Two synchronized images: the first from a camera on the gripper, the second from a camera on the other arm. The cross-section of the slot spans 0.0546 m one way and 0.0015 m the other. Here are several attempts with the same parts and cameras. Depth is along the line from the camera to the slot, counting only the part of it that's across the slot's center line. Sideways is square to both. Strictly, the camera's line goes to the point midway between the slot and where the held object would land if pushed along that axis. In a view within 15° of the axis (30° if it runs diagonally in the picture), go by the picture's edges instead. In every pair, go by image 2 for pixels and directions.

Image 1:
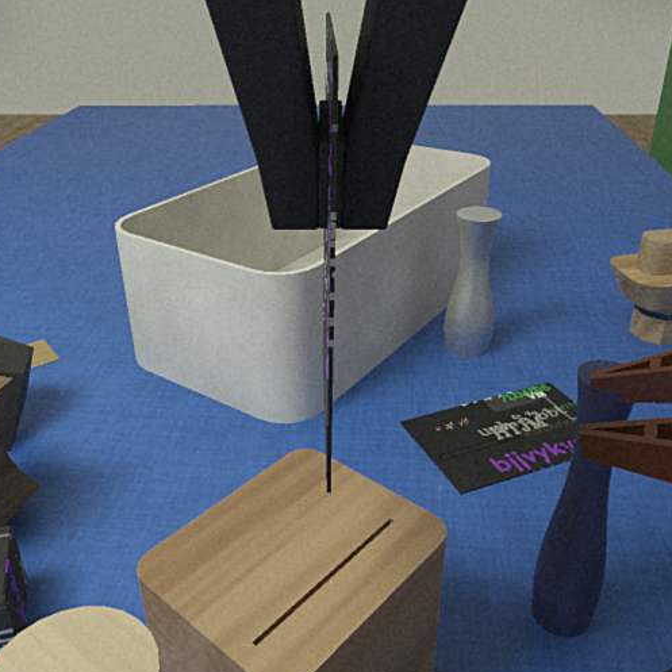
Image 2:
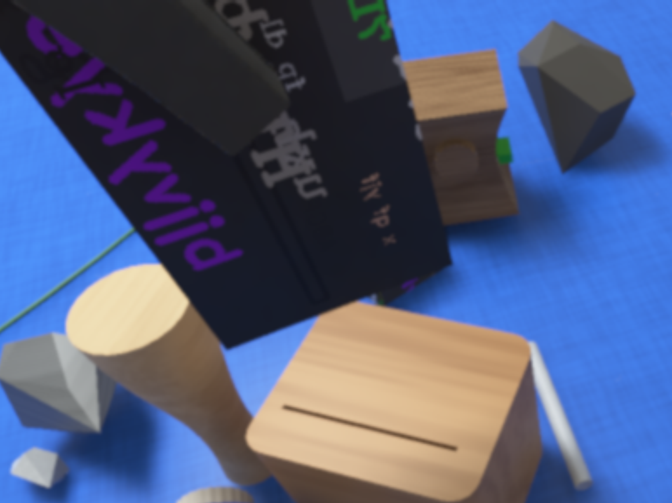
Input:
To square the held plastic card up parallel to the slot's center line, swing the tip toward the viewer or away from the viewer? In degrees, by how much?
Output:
Toward, 1°
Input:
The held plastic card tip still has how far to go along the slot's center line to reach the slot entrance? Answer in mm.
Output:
46.0 mm

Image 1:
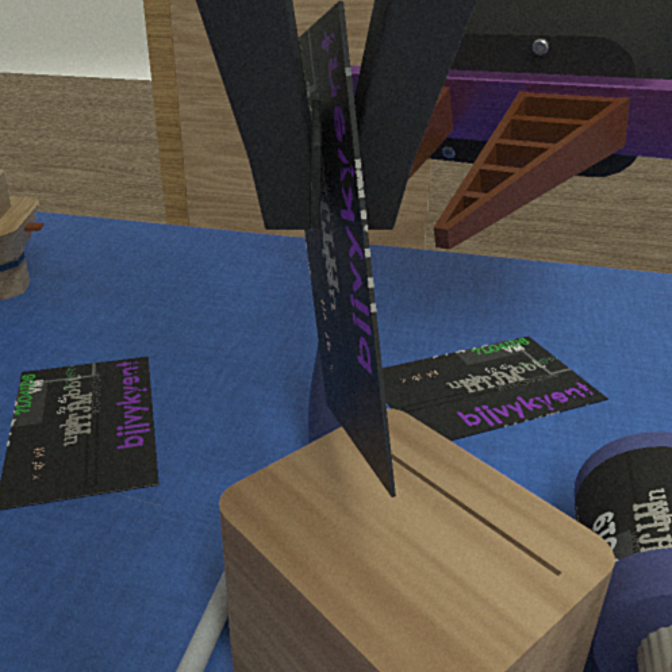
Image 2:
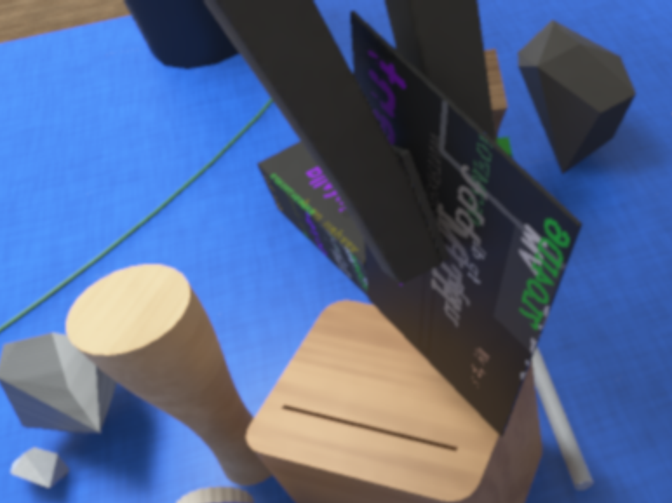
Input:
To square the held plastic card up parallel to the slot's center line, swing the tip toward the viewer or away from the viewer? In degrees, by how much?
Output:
Toward, 14°
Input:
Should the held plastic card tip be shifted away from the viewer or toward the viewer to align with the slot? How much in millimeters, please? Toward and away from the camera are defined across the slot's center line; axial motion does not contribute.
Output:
Toward, 0.6 mm
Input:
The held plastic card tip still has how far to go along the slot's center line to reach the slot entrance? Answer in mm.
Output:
14.0 mm
